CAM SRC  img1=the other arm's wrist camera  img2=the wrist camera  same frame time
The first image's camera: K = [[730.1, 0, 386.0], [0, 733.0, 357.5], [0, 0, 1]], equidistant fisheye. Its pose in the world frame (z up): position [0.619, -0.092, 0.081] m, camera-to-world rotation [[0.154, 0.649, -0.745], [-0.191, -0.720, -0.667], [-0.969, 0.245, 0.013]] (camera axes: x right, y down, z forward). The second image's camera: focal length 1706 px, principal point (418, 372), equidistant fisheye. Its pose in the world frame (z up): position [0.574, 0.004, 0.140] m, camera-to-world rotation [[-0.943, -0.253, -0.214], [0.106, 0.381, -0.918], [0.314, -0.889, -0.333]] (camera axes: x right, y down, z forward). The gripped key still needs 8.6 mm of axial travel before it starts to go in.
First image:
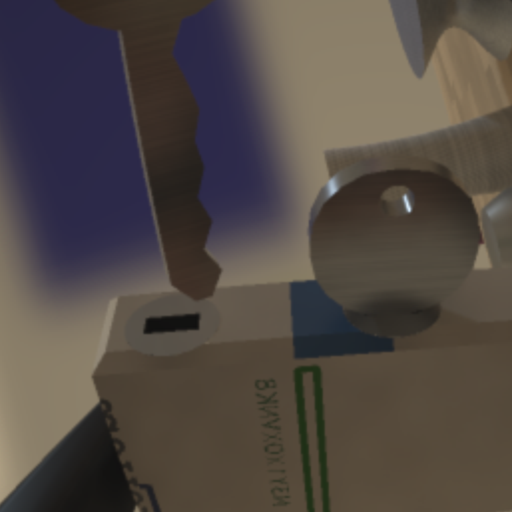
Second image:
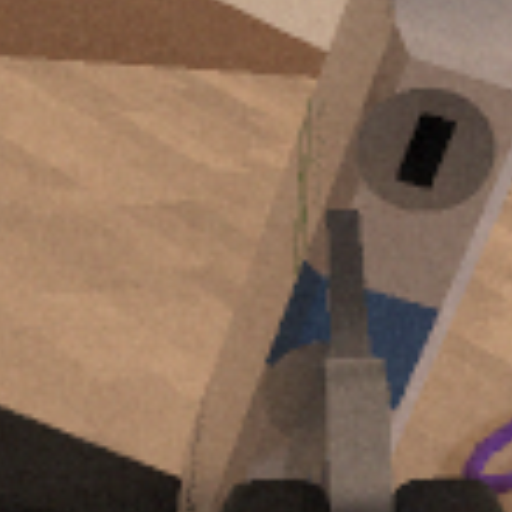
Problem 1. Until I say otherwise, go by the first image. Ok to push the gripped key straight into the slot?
Not yet. Turn the gripped key 20° clockwise, as seen from its rear end. Shift the gripped key 4 mm left and 7 mm farther from the camera. Then push it straight in.
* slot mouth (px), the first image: (171, 323)
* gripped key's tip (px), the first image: (201, 292)
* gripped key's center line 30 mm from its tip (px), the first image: (154, 31)
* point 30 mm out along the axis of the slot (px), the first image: (131, 100)
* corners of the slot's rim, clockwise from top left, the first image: (146, 318), (200, 313), (198, 329), (143, 334)
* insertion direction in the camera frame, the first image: [-0.02, 0.76, 0.66]
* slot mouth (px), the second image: (425, 150)
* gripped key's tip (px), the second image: (342, 228)
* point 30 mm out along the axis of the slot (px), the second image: (442, 330)
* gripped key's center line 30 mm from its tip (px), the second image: (353, 423)
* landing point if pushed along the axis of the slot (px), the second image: (342, 181)
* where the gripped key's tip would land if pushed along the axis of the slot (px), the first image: (211, 351)

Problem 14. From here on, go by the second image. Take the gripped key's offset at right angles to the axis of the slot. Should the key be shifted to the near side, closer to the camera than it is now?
Yes

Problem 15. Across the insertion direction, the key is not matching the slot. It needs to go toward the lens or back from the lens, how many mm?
Toward the lens, 3 mm.

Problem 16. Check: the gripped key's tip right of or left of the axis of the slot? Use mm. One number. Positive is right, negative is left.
-8

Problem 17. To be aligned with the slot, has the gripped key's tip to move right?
yes
